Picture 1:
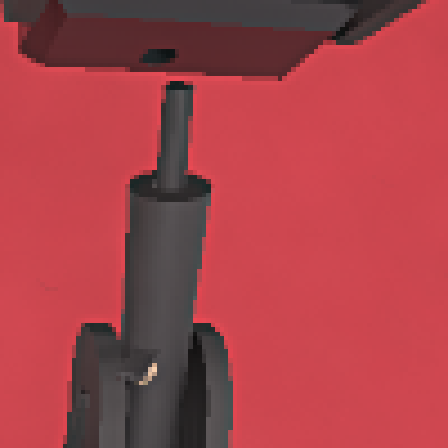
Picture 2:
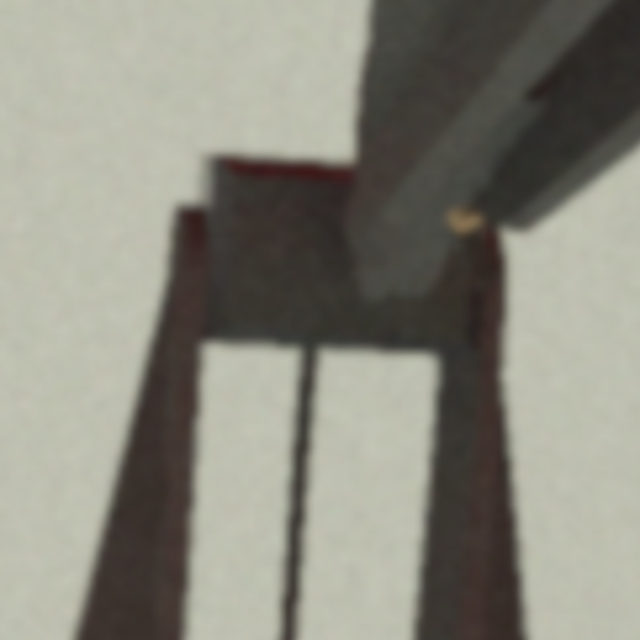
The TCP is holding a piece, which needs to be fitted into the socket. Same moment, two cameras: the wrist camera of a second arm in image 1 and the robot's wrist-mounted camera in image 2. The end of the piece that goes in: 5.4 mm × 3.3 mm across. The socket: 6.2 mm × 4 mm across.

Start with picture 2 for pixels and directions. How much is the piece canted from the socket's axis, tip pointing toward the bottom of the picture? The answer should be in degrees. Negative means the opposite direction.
+28
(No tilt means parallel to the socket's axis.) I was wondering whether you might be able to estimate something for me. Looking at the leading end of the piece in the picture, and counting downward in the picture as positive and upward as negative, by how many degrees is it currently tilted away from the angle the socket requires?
+28°
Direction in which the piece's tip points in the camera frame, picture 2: [-0.03, 0.29, 0.96]
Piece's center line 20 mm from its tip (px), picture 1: x=164, y=248
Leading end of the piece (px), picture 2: x=370, y=280
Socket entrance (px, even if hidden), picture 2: x=371, y=233
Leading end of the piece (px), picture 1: x=178, y=85
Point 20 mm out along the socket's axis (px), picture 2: x=409, y=245
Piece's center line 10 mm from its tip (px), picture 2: x=387, y=248
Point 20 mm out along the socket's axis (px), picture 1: x=161, y=219
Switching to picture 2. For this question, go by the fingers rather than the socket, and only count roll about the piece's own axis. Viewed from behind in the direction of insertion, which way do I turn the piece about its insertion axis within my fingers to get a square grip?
Clockwise
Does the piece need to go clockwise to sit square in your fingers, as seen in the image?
Yes
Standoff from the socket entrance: 5 mm
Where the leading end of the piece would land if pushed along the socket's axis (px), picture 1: x=177, y=43
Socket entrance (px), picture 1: x=159, y=56
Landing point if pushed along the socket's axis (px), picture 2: x=361, y=276
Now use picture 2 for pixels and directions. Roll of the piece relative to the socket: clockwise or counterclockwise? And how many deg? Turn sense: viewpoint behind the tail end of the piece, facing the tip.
Hard to tell from this view: probably between 3° counterclockwise and 33° counterclockwise. I'd look again from closer, or from another side.
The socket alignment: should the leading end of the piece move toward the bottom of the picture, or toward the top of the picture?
Up
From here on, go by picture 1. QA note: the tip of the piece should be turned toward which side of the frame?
Left
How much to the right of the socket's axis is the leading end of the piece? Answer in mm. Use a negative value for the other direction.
+2
